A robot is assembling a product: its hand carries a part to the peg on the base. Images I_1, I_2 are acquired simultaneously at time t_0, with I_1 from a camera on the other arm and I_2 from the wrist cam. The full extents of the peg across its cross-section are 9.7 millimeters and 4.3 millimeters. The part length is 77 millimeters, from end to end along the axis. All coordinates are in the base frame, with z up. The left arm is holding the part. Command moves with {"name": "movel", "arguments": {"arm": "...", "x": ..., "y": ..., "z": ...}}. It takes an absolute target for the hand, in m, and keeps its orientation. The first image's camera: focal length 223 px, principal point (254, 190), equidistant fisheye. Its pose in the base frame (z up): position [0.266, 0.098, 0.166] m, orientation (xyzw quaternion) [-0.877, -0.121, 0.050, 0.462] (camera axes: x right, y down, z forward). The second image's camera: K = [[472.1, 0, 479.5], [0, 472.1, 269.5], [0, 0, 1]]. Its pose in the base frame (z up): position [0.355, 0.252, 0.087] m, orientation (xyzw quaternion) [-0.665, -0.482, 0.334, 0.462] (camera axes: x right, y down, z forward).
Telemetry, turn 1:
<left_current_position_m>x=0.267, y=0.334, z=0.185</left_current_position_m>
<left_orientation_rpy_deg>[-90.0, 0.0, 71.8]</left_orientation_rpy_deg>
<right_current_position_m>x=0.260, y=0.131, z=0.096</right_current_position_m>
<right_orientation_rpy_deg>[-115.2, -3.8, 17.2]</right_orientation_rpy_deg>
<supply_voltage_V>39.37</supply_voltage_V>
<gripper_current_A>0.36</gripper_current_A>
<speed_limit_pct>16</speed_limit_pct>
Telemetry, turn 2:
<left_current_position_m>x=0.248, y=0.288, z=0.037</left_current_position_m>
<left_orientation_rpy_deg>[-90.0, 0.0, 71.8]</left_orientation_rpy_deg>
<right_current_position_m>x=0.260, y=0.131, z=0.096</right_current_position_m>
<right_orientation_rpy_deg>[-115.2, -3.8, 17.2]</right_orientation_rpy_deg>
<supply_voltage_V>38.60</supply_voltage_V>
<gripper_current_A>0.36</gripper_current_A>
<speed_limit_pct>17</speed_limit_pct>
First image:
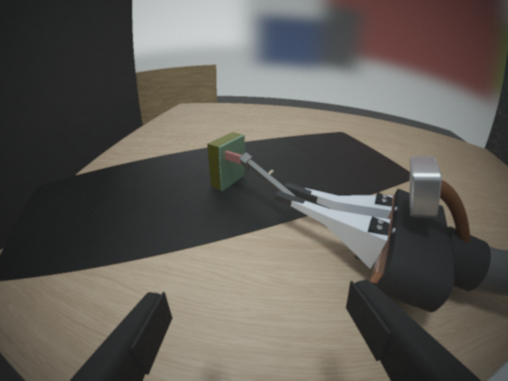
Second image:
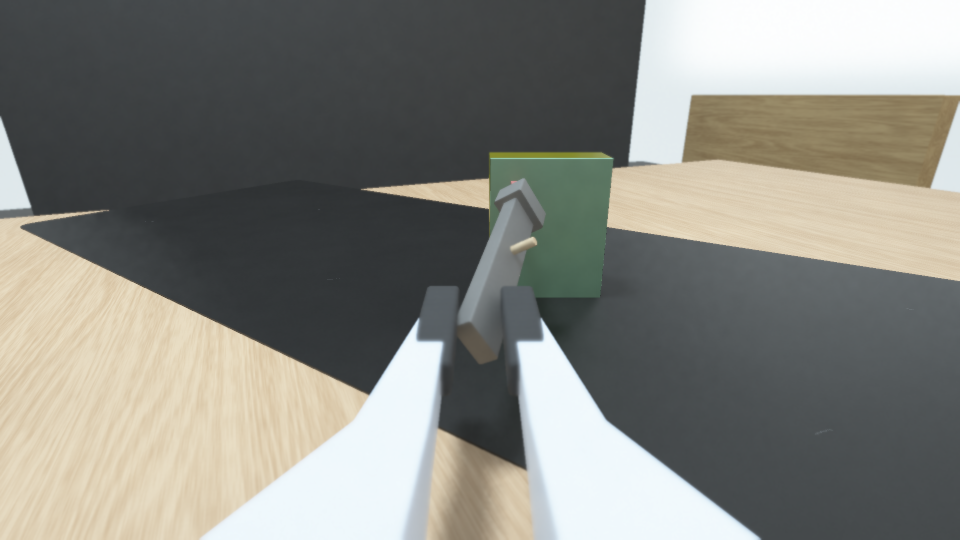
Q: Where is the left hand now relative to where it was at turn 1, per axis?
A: x=-0.019, y=-0.046, z=-0.148
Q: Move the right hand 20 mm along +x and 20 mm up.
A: {"name": "movel", "arguments": {"arm": "right", "x": 0.280, "y": 0.131, "z": 0.116}}
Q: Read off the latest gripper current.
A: 0.36 A
